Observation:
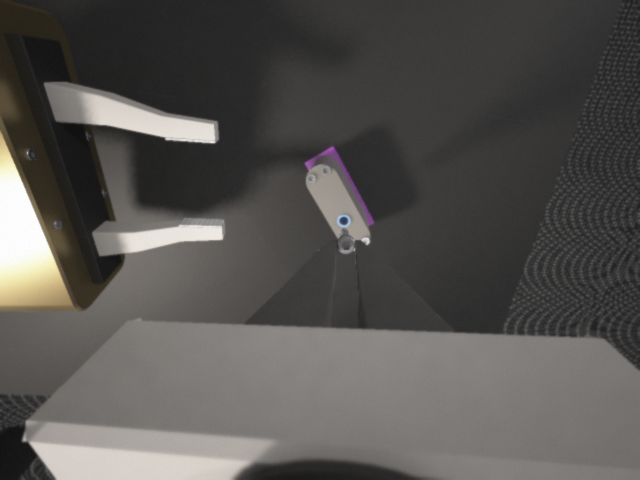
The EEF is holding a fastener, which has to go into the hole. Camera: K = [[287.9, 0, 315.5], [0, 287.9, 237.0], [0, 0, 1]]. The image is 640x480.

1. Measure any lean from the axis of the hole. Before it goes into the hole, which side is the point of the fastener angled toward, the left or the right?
It's angled toward the left.
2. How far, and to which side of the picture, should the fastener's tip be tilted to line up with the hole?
2.7° to the right
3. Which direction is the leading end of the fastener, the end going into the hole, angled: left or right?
left
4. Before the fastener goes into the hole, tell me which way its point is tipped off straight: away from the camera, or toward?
Away
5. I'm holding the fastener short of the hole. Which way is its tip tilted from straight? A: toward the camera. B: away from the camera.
B
